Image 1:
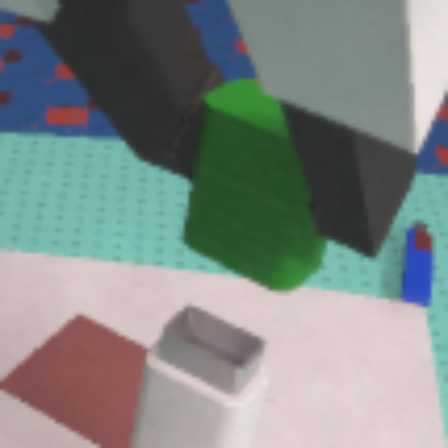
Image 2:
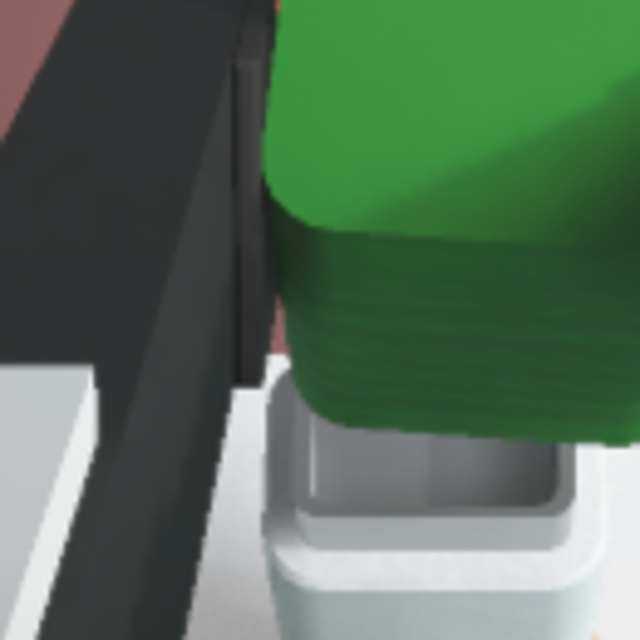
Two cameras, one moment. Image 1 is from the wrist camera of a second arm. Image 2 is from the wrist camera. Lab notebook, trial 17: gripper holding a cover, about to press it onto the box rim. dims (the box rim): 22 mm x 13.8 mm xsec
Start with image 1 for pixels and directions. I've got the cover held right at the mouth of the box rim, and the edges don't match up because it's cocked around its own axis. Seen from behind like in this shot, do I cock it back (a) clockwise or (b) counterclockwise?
b
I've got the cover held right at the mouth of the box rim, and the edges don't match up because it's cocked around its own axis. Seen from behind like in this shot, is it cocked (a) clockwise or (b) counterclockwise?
a
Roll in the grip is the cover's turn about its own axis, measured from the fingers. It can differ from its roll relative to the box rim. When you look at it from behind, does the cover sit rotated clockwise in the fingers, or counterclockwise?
clockwise
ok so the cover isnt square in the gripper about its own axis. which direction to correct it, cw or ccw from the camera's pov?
ccw
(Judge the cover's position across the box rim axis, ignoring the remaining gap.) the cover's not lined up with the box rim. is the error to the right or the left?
to the right
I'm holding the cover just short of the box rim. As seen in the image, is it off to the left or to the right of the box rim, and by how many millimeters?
To the right, 4.0 mm
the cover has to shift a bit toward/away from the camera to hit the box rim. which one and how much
away, 1.9 mm
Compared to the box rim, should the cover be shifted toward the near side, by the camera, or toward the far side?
Toward the far side, 1.9 mm.
